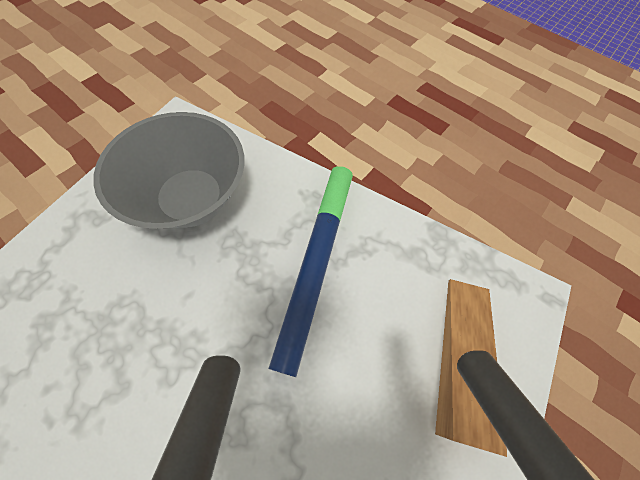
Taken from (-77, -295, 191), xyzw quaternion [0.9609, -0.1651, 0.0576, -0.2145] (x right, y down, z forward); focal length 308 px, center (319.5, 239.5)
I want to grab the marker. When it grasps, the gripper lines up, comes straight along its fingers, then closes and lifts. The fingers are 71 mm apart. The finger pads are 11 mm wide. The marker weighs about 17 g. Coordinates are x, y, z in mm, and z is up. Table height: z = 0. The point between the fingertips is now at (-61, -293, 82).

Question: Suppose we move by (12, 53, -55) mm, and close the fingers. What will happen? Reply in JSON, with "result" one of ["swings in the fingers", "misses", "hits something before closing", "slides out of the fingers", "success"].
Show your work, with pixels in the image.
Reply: Open fingertips: (257, 268) and (382, 267)
Their height above the table: 26 mm
Way in: clear.
Between the pads: nothing. They close 10 mm short of it.
Answer: {"result": "misses"}
